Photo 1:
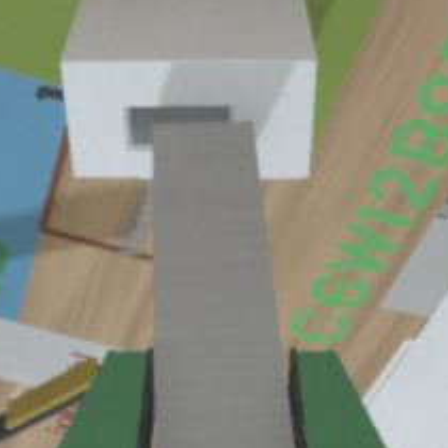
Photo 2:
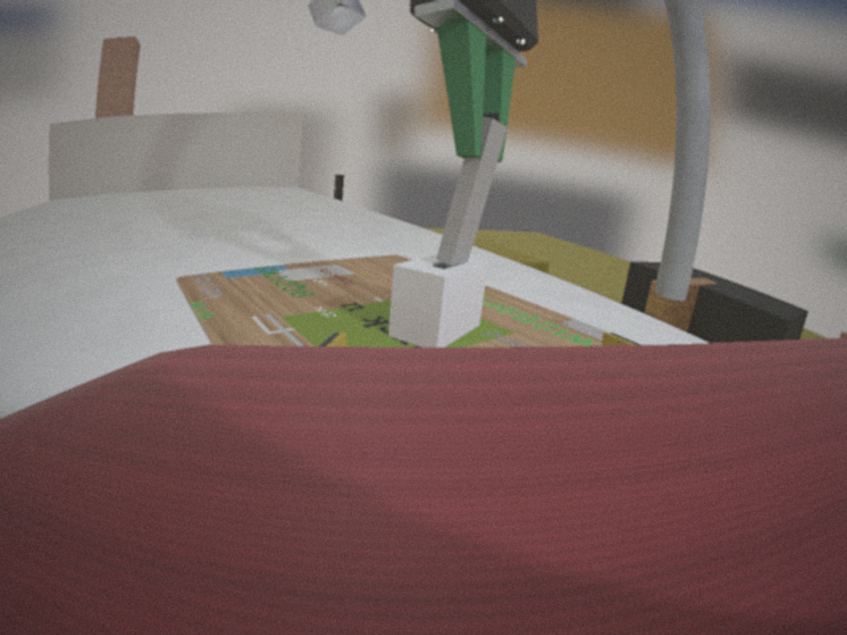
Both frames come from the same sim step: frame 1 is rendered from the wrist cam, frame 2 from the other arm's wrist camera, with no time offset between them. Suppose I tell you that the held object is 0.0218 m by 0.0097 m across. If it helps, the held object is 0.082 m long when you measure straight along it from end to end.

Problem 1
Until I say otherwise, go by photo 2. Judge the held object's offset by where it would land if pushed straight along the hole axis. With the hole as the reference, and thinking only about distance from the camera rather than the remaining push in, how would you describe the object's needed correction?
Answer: Closer to the camera
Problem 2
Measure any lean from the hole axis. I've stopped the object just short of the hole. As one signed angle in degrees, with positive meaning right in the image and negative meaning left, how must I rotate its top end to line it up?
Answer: -9°
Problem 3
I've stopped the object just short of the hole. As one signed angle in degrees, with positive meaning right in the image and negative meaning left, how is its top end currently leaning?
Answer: 9°
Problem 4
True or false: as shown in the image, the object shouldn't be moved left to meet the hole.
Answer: False
